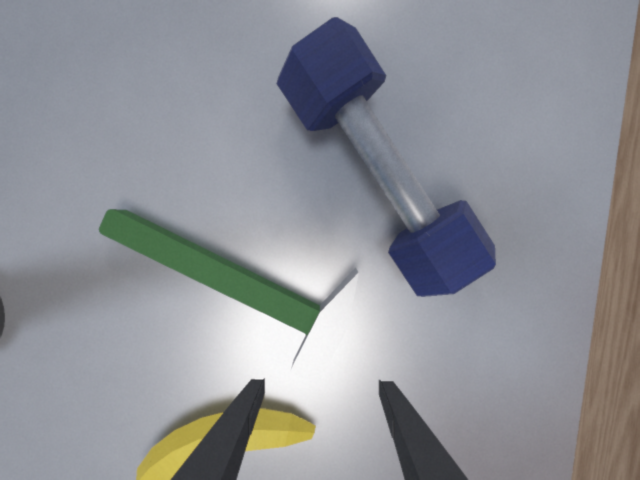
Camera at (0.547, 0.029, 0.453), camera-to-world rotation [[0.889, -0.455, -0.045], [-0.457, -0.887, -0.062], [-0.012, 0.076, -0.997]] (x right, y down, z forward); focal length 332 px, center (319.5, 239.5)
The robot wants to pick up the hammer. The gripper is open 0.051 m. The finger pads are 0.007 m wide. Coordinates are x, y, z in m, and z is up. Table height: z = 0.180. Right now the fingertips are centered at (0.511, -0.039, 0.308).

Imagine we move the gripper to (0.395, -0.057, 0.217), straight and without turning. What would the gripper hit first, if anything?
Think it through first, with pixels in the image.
Path of the gripper's tip: (321, 385) to (194, 411)
Height above the table: 0.128 m to 0.037 m
Nothing is in the way.
Answer: Nothing

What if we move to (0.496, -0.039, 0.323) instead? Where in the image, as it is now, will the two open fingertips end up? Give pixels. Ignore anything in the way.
(227, 419) and (351, 421)

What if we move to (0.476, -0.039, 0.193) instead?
(251, 331) and (314, 332)

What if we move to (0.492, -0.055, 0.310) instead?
(242, 435) and (355, 437)

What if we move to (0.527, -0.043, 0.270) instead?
(305, 345) and (396, 346)

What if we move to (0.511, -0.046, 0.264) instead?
(284, 357) and (371, 358)

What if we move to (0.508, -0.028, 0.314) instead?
(244, 374) and (363, 376)

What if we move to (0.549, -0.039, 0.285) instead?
(337, 330) and (436, 331)

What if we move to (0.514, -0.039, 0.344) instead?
(253, 435) and (402, 438)
